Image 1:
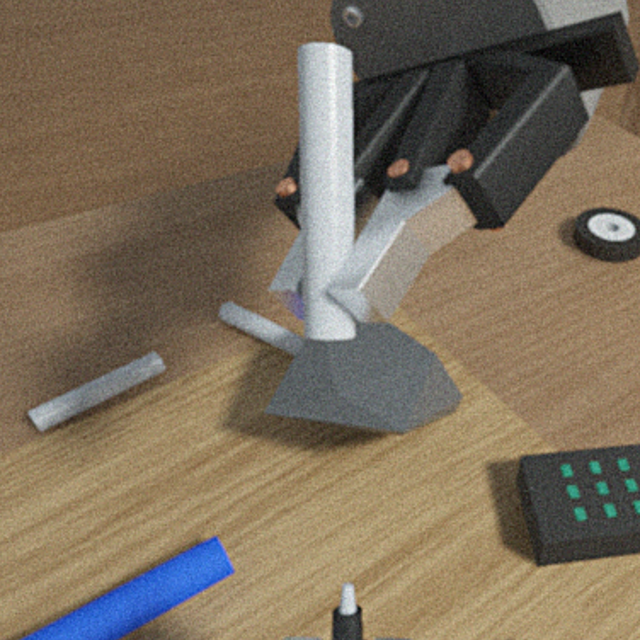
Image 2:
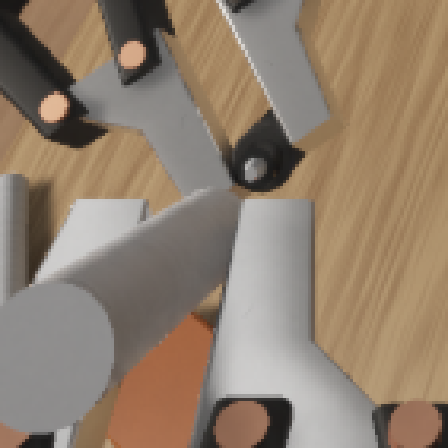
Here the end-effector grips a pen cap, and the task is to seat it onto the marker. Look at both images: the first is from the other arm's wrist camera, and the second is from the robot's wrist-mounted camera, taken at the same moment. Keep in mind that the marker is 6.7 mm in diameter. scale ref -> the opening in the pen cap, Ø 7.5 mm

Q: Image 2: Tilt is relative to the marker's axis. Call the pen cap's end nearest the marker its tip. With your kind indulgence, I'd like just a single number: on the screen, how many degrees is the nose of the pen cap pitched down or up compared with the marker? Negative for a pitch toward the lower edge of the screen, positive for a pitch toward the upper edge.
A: -3°

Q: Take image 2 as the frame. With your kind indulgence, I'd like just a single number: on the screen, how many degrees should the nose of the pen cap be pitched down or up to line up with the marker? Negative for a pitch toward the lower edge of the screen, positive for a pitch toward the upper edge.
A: +3°

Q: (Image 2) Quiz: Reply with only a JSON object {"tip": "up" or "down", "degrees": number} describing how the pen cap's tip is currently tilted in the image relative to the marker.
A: {"tip": "down", "degrees": 3}

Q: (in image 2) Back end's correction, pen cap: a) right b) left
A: a

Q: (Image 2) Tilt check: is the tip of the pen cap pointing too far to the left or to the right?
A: right

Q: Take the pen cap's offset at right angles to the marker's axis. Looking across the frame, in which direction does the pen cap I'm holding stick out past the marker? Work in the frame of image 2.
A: To the right.

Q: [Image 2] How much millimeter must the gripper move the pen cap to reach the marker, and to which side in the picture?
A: 3.2 mm to the left

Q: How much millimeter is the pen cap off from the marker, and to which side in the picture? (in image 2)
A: 3.2 mm to the right

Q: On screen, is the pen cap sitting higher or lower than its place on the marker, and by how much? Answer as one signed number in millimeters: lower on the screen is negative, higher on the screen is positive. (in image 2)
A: +2.1 mm

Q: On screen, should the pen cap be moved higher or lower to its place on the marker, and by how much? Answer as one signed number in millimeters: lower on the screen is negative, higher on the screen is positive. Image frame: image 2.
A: -2.1 mm
